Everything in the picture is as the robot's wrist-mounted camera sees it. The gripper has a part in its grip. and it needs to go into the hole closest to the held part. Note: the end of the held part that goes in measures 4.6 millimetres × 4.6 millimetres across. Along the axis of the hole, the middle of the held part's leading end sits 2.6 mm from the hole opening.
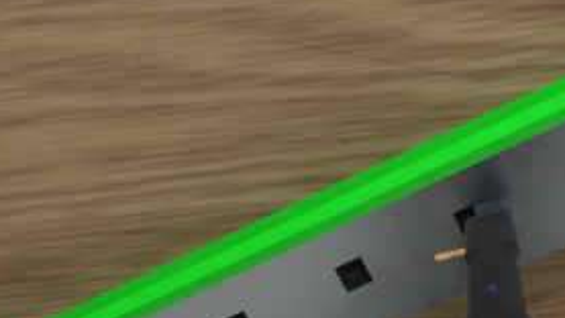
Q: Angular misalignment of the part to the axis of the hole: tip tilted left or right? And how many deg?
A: 0 degrees
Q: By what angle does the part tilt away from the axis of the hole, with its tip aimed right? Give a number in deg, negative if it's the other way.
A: 0
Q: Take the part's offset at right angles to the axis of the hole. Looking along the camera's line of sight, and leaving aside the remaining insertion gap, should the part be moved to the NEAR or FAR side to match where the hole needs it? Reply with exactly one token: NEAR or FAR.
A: FAR
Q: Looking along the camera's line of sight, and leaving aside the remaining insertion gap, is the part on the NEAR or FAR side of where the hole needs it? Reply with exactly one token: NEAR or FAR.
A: NEAR
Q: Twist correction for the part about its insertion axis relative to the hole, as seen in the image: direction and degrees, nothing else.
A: counterclockwise 12°
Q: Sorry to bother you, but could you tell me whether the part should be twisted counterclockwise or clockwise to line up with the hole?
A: Counterclockwise
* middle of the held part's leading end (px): x=489, y=213
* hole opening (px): x=471, y=220
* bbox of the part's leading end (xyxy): [474, 199, 504, 227]
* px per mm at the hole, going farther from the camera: 5.0
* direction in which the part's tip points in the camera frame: [-0.06, -0.30, 0.95]
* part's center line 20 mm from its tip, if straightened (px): x=492, y=252
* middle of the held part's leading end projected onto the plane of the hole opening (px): x=489, y=208
